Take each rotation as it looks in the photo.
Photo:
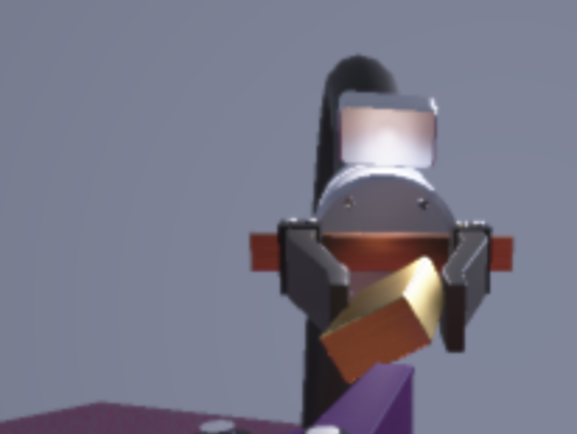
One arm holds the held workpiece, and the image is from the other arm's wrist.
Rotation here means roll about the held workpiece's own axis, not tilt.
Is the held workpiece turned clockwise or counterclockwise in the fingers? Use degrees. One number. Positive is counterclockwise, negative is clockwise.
29
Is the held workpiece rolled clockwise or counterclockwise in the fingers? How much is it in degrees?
29° counterclockwise
